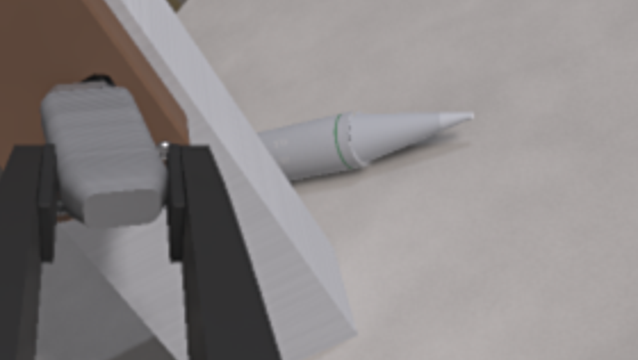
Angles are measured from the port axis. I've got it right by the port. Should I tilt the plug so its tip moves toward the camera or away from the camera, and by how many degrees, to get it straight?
Tip toward the camera, 7°
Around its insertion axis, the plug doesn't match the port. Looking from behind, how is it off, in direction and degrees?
Clockwise by 33°
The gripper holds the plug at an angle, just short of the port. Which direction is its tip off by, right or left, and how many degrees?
Left, 10 degrees
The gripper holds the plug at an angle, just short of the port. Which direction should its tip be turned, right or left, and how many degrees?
Right, 10 degrees
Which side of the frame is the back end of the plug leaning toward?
Right
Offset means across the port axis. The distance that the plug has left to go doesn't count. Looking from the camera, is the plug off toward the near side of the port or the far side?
Near side
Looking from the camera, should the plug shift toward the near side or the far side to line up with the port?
Far side
